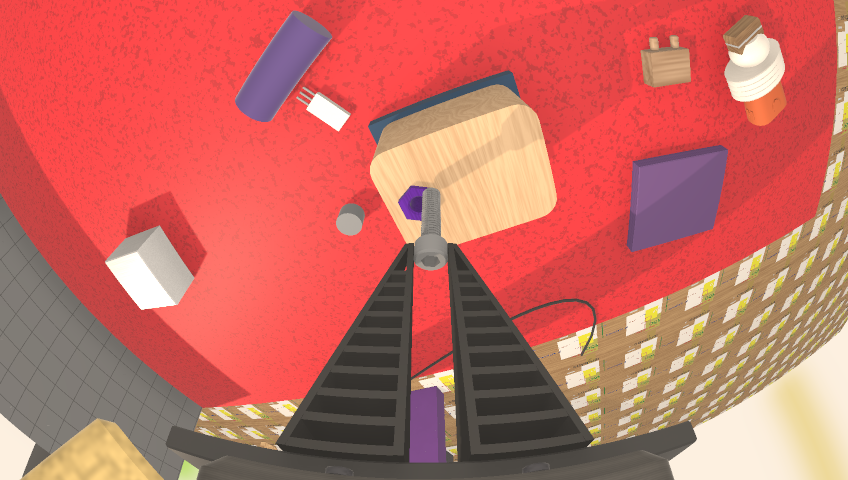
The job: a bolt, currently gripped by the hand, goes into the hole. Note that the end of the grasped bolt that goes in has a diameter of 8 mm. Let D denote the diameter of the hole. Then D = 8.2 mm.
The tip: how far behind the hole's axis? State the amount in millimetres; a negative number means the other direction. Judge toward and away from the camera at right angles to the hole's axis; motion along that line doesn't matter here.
-6.9

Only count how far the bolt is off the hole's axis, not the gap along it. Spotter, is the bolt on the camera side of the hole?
Yes

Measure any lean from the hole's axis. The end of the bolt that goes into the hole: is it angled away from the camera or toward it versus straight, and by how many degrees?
Toward the camera, 12°

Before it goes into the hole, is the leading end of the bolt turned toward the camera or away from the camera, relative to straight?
toward
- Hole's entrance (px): (419, 205)
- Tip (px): (431, 194)
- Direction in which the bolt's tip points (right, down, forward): [0.02, -0.75, 0.67]
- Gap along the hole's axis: 1.9 mm
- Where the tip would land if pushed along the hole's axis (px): (431, 191)
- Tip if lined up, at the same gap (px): (419, 207)
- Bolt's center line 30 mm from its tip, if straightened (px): (432, 233)
